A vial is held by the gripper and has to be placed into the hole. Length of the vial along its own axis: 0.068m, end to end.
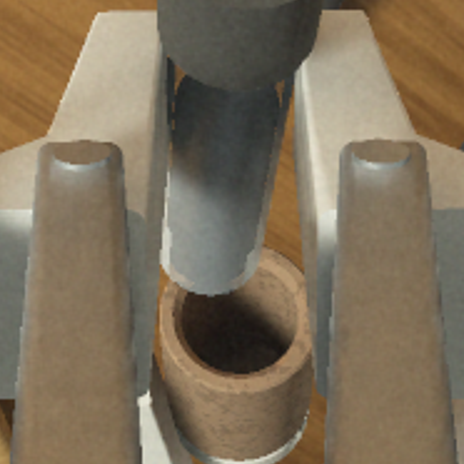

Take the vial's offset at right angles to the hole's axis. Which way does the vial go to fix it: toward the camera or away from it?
Away from the camera, 3.5 mm.
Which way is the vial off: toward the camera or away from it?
Toward the camera, 3.5 mm.
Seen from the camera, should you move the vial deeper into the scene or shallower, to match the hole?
Deeper
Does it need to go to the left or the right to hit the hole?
right
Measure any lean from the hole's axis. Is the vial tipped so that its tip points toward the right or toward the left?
Its tip points toward the left.
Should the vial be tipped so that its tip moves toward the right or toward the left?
Its tip should move toward the right.
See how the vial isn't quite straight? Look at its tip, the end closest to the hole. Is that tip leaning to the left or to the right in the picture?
Left
